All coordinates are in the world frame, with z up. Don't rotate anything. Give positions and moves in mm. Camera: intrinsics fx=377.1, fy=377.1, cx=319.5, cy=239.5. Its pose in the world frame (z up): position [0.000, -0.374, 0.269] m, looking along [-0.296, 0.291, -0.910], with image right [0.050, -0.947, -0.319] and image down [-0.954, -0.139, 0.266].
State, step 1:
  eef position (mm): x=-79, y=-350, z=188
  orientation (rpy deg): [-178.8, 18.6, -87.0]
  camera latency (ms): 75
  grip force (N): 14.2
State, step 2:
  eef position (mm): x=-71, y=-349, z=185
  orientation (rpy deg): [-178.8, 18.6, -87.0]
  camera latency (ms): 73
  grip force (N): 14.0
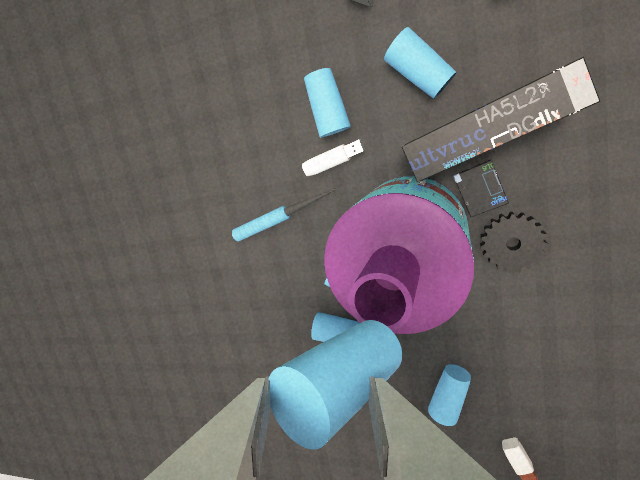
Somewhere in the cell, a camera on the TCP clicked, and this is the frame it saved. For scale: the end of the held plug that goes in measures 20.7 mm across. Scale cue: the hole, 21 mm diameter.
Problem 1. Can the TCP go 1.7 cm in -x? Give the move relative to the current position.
x=-17, y=0, z=0

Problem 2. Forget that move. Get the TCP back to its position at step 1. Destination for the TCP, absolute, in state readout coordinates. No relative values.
x=-79, y=-350, z=188

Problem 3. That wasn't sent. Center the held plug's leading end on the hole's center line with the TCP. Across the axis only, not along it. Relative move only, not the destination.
x=1, y=5, z=0
